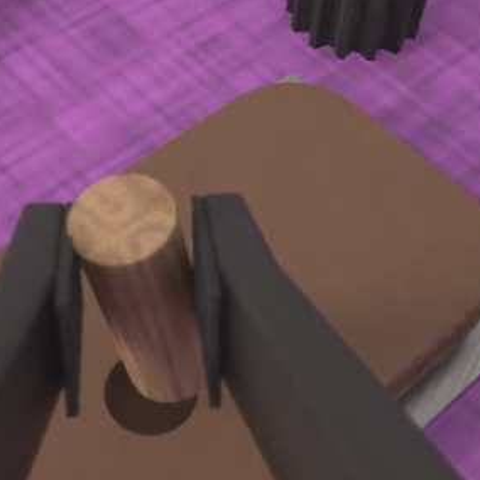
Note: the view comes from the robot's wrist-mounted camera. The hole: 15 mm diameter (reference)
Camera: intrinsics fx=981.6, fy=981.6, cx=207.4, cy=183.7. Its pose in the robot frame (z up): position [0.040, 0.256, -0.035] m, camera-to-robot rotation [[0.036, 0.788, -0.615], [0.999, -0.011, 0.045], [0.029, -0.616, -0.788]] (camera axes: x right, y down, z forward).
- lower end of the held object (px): (171, 361)
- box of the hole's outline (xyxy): [103, 348, 198, 435]
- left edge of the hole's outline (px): (103, 392)
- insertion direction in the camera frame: [-0.03, 0.62, 0.79]
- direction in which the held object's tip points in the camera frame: [0.13, 0.59, 0.80]
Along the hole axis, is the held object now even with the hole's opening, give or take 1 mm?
no
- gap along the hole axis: 9 mm
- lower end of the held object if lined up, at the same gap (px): (150, 364)
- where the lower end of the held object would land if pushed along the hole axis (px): (171, 388)
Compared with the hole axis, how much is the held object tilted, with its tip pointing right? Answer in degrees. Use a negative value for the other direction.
+9
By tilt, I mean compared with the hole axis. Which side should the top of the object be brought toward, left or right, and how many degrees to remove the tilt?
Right, 9°
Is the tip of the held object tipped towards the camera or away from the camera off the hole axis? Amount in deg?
away, 1°
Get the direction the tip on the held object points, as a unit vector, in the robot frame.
[-0.02, 0.16, -0.99]
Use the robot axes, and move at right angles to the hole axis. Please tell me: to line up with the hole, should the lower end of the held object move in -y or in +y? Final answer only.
-y
